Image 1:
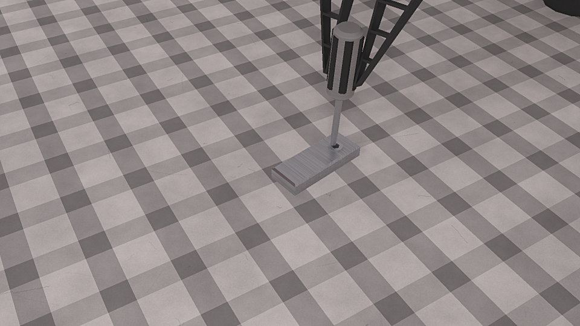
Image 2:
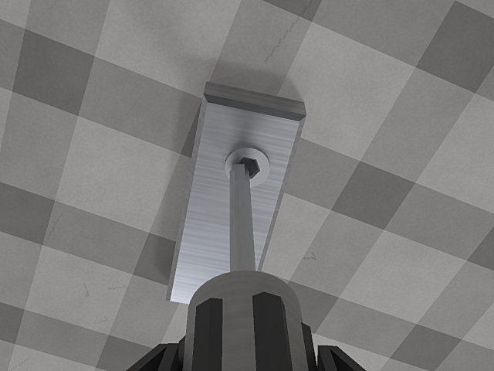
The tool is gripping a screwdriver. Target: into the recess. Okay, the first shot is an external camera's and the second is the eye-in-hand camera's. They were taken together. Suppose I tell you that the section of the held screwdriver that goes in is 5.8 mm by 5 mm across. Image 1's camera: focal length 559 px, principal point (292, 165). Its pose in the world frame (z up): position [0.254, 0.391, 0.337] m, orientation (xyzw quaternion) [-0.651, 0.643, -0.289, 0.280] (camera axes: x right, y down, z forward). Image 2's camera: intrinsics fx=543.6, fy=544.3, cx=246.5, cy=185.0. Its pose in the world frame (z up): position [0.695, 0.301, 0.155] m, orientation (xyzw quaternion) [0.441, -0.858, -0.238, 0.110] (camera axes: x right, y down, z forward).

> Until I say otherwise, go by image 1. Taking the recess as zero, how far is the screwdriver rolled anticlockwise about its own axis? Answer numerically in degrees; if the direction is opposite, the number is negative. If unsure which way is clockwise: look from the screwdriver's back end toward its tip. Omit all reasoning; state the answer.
+12
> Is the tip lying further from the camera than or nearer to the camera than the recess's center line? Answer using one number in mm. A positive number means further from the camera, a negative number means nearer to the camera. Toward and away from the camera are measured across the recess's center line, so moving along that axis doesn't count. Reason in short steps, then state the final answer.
Image 1: tip at (333, 143), recess at (335, 145)
Image 2: tip at (239, 171), recess at (247, 168)
Let g be the gap along the axis, d the offset away from image 1's camera, and s the offset to the right in image 1
s ≈ -2.2 mm
In image 1 it looks 1.4 mm out along the axis: 0.76 g + 0.65 d = 1.4
In image 2 it looks 1.0 mm out along the axis: 0.48 g - 0.75 d - 0.46 s = 1.0
Solving: g = 1.2 mm, d = 0.8 mm
=> +0.8
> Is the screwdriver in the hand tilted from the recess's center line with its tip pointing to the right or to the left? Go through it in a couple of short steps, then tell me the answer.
Tip at (333, 143)
50 mm back along its center line: (339, 99)
If it were straight, that would be at (337, 98)
The difference has a component of 2.3 px to the right
At about 1.21 px/mm, that's 2.3 / 1.21 = 1.9 mm
Its back end leans asin(1.9 / 50) = 2° that way, so its tip points to the left
=> left
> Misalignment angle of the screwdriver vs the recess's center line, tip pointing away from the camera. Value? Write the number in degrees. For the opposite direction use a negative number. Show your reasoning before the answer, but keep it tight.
If it were straight, the screwdriver would be seen about 50° from end-on
It's seen about 48° from end-on
Its back end leans 50 - 48 = 2° nearer to the camera, so its tip points further from the camera
=> +2
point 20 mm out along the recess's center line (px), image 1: (337, 128)
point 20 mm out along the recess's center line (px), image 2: (245, 204)
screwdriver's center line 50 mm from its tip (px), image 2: (243, 285)
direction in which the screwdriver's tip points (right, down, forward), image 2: [-0.03, -0.52, 0.86]
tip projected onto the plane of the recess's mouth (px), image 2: (239, 169)
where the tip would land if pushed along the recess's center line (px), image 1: (333, 144)
